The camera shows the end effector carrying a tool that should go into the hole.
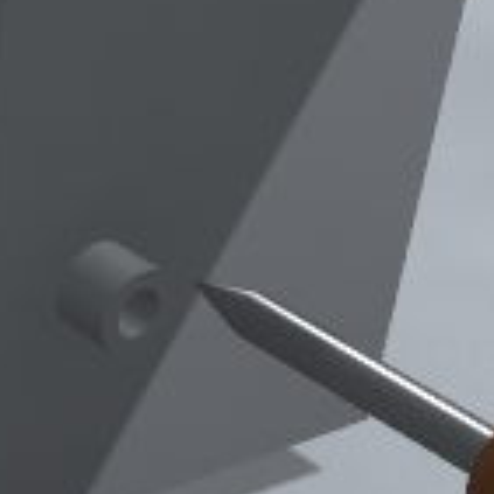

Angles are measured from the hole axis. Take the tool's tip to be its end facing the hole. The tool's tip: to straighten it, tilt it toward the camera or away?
Away, by 3°.

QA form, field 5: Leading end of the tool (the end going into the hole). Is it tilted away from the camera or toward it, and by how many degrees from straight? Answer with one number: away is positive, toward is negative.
-3°

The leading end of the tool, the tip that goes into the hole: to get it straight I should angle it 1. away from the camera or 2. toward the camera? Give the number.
1

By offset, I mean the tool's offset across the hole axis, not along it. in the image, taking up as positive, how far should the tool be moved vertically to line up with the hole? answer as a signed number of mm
-4 mm

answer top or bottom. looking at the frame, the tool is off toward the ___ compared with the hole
top
